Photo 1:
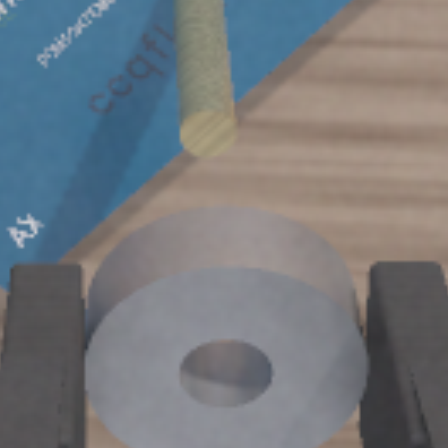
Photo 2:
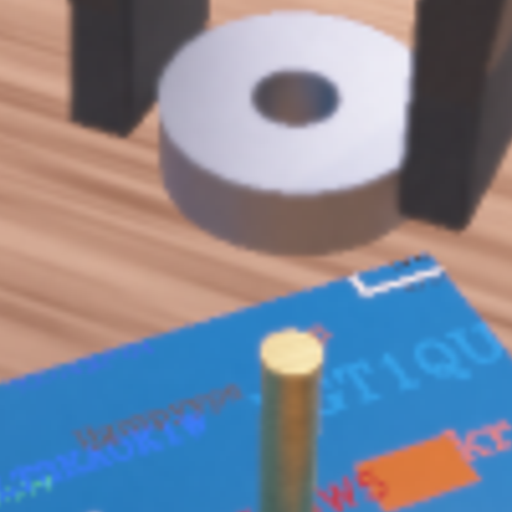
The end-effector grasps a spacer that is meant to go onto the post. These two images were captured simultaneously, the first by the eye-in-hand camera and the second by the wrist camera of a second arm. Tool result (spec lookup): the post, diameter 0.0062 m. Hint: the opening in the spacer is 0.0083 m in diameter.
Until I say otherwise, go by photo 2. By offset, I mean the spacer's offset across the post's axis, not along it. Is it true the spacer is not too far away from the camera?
Yes

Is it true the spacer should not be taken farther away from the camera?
No

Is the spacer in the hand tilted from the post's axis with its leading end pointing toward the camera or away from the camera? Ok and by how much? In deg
away, 2 degrees
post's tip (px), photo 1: x=207, y=133
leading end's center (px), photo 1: x=221, y=308
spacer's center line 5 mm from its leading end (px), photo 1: x=223, y=348
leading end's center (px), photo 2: x=294, y=164
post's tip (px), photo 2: x=291, y=352
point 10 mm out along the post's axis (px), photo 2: x=294, y=279
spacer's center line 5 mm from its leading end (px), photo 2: x=295, y=123
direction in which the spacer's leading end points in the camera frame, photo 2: [0.05, 0.80, 0.59]
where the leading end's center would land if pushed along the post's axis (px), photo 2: x=287, y=362
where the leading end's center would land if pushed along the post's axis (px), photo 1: x=209, y=145
